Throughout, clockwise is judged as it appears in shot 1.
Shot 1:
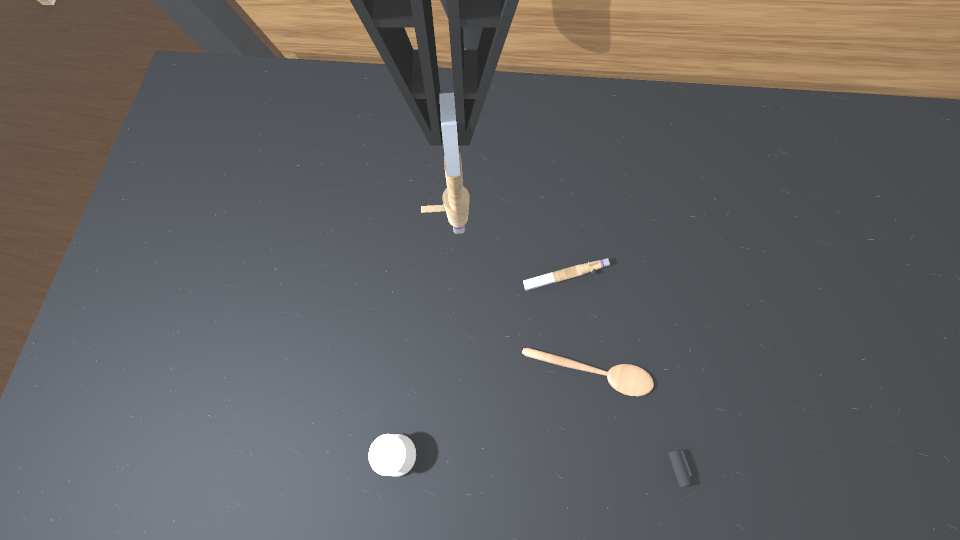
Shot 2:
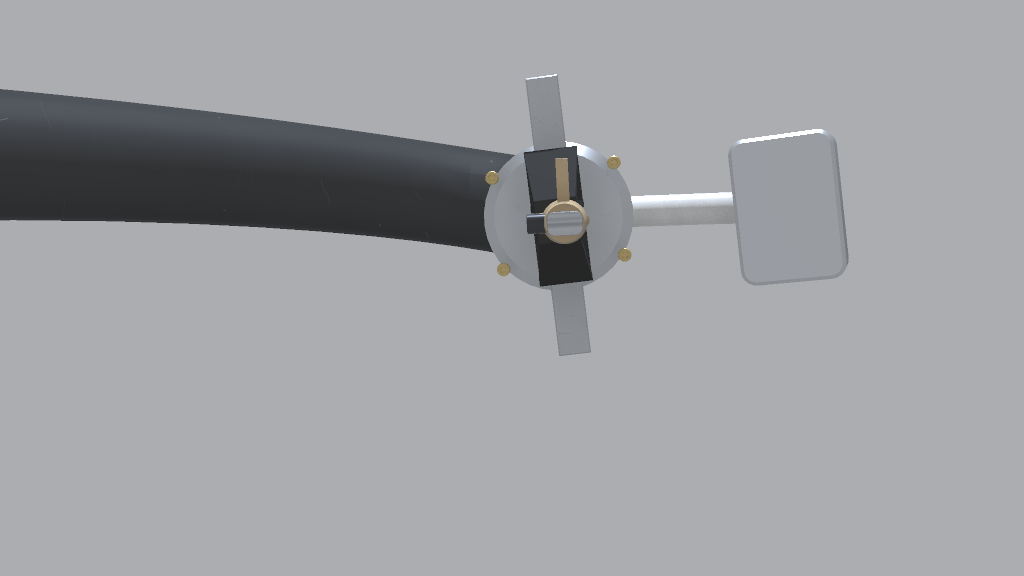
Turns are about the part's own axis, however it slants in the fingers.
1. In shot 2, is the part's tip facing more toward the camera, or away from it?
toward
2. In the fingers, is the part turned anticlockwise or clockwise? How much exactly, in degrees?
anticlockwise, 4°
